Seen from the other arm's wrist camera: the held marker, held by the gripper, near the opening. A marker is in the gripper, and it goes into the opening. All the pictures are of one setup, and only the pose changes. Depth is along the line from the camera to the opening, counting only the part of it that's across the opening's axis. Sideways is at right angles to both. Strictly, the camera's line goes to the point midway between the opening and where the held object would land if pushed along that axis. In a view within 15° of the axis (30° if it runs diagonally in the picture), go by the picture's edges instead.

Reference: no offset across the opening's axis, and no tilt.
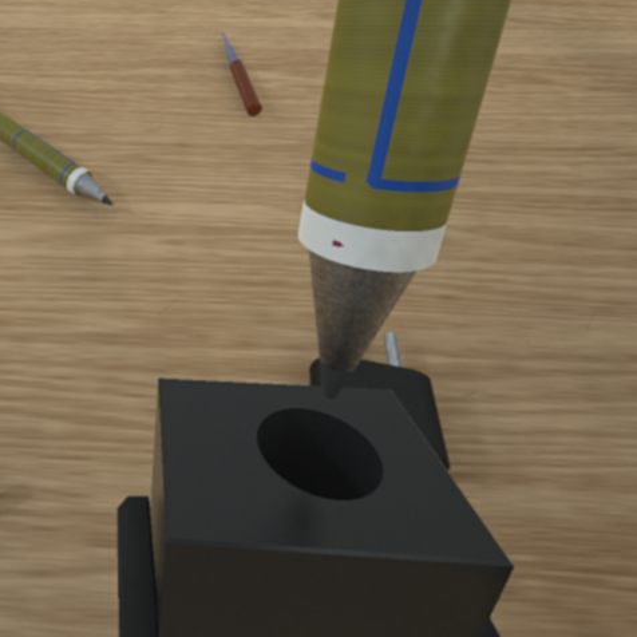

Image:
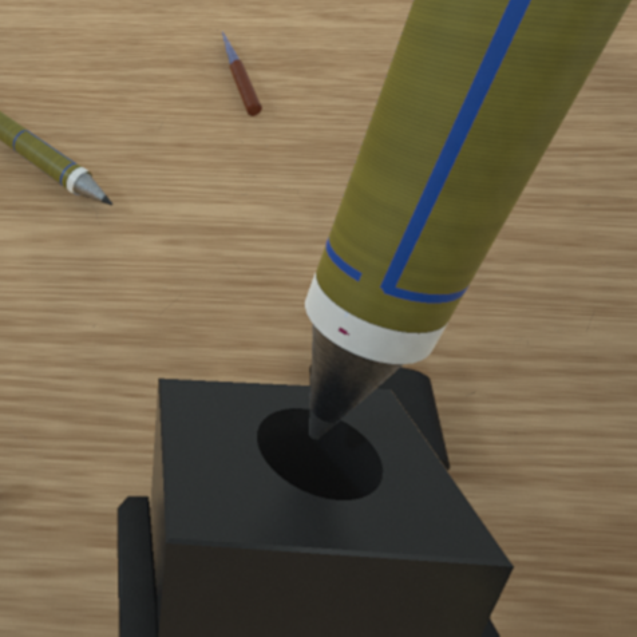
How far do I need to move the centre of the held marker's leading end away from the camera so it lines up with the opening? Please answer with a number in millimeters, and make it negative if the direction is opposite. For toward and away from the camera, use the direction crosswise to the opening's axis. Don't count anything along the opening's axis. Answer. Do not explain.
-2

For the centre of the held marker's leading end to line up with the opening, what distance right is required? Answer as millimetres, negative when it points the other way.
1
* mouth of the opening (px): [317, 449]

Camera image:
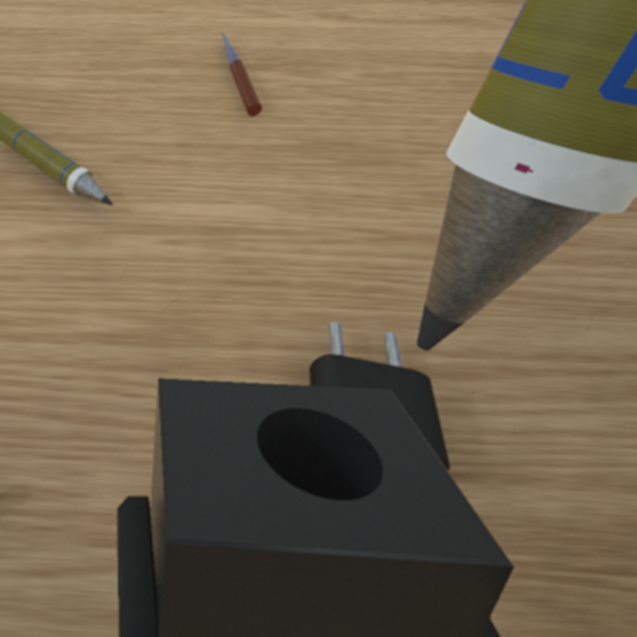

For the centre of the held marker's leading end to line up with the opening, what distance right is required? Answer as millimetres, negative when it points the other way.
-8
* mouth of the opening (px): [317, 449]

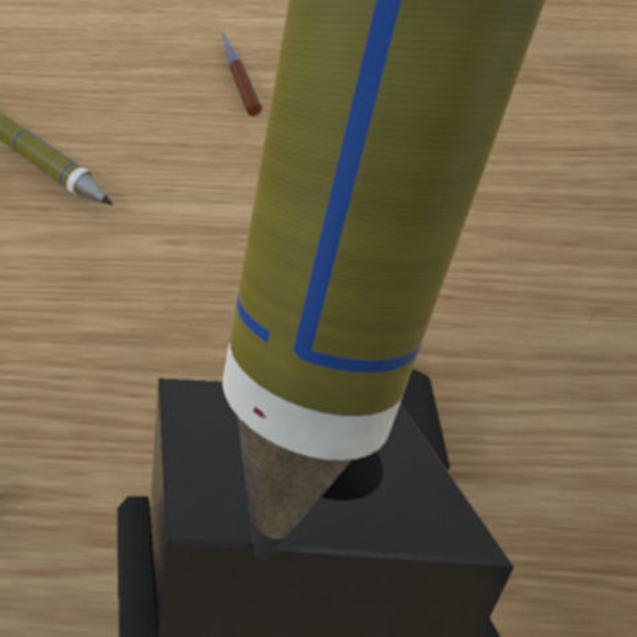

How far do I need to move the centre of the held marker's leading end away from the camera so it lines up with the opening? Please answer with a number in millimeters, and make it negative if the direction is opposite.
18

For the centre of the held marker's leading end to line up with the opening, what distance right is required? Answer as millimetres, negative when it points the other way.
3
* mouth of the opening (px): [317, 449]

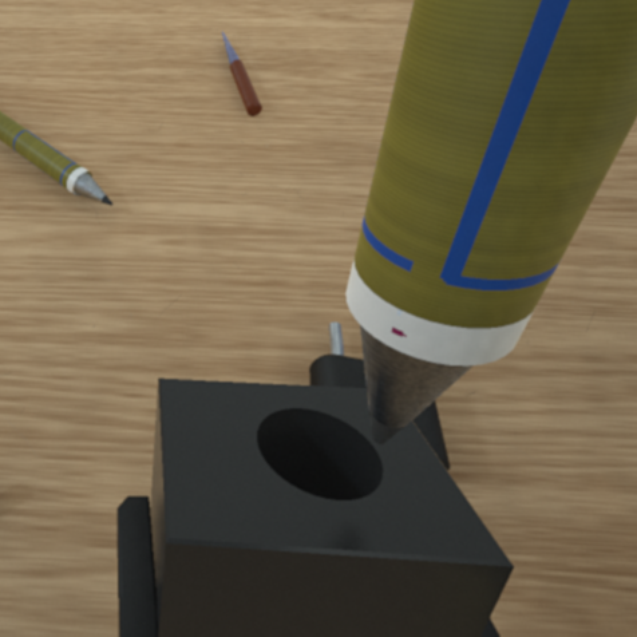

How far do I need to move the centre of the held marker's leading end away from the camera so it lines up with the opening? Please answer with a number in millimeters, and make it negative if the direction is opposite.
3

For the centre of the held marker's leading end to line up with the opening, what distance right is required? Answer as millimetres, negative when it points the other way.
-6
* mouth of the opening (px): [317, 449]

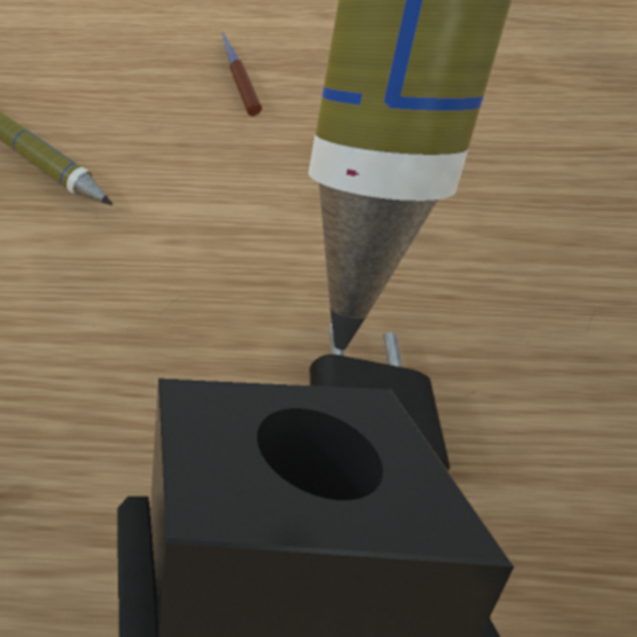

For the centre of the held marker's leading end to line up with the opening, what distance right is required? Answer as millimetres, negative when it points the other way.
0
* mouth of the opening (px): [317, 449]
